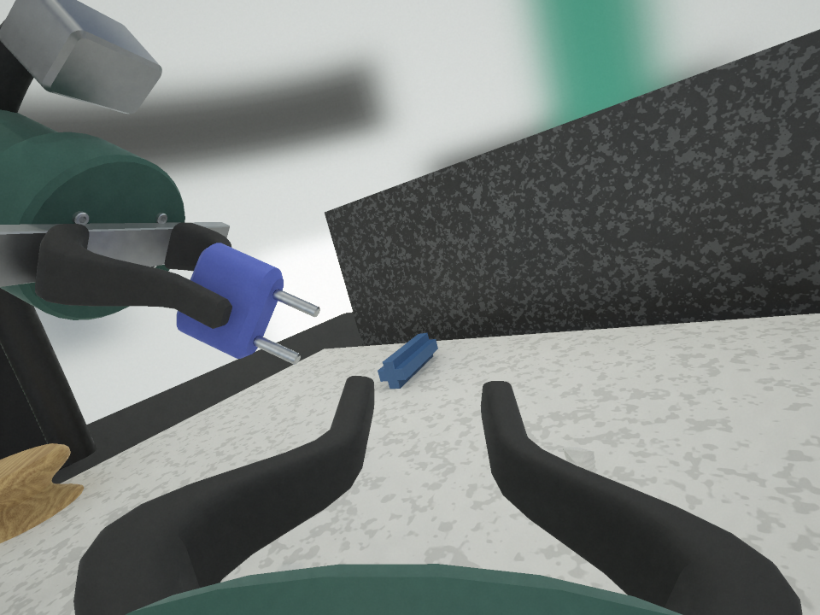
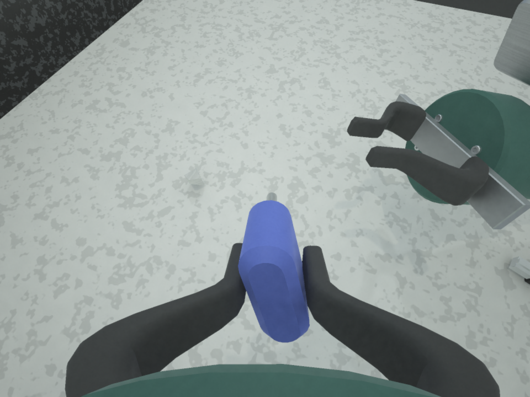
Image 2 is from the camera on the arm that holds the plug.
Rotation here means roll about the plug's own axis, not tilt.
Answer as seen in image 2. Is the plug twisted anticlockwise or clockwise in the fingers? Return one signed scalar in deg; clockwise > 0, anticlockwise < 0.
-15
